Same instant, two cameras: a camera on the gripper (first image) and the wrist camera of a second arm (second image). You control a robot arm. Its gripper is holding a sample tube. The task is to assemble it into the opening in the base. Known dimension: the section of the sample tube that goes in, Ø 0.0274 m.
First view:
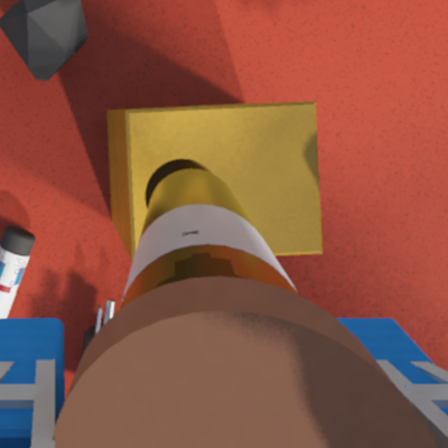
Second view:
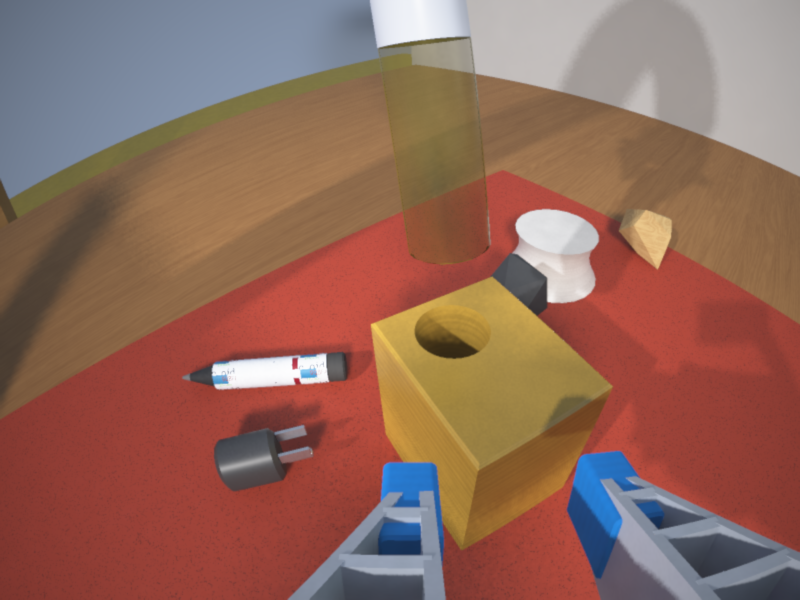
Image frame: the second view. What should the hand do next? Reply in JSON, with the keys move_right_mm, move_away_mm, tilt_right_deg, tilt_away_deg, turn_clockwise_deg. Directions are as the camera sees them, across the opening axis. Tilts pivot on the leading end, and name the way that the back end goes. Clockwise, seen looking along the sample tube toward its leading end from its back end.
{"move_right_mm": 1.9, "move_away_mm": -4.2, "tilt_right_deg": 7, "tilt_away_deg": -10, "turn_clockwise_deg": 0}
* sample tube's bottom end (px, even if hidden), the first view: (192, 211)
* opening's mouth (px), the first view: (182, 196)
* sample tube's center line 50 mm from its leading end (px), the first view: (198, 250)
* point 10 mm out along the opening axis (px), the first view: (189, 200)
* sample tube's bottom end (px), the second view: (449, 248)
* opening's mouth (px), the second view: (452, 330)
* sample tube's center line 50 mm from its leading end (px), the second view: (431, 96)
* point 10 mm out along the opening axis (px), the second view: (453, 310)
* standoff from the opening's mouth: 3.40 cm
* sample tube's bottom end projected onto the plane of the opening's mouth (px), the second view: (447, 322)
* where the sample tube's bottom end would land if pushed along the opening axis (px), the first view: (170, 195)
